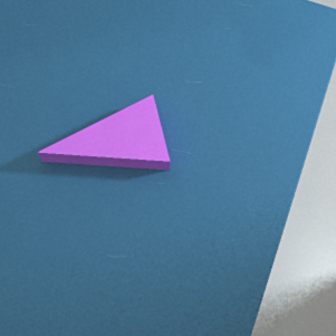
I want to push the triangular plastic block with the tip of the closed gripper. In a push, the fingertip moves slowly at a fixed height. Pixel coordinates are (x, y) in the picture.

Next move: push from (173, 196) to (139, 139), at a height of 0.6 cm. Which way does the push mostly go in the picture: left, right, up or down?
up

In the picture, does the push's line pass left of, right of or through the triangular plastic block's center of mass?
Right of it

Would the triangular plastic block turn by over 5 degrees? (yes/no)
yes
